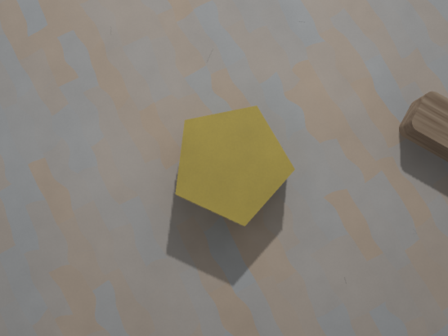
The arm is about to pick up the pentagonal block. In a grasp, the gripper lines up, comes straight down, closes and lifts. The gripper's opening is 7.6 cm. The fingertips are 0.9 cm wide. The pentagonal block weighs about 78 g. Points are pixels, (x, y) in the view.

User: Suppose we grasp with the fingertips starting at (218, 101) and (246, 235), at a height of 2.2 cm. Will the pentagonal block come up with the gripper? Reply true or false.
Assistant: true
